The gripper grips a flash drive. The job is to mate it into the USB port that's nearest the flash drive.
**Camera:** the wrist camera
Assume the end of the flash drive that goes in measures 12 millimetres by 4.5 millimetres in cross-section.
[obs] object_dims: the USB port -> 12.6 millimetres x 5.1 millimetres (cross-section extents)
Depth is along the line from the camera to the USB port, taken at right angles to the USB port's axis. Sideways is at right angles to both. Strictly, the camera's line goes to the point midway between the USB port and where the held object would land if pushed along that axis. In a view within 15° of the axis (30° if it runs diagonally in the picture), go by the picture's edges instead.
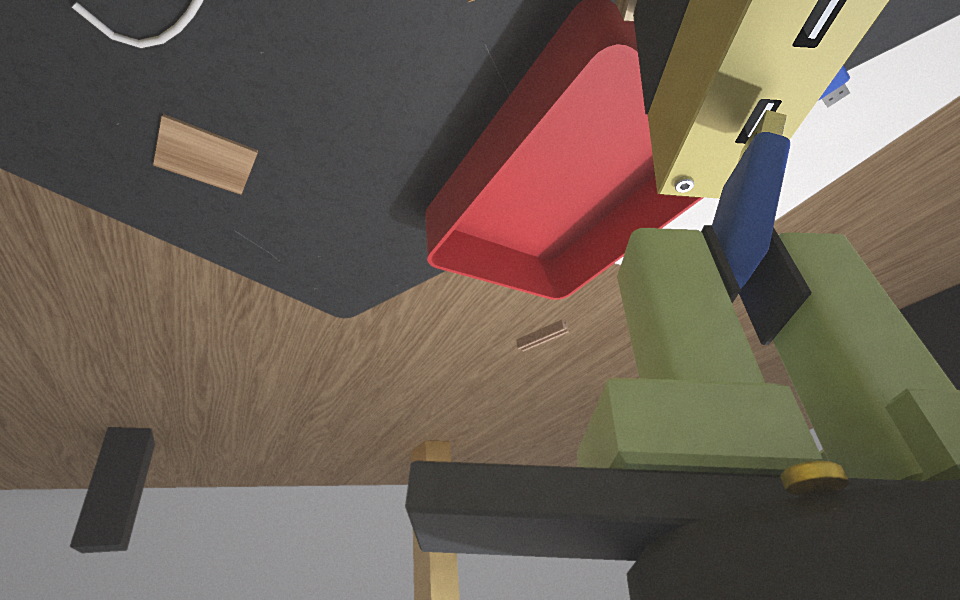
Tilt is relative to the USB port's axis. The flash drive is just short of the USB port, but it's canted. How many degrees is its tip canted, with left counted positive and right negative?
-16°

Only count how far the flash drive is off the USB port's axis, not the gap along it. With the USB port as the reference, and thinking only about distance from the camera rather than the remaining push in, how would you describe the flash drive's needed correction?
Further from the camera

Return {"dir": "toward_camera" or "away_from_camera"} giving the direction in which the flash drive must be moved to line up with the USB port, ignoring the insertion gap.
{"dir": "away_from_camera"}

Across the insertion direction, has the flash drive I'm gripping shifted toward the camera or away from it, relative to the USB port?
It has shifted toward the camera.
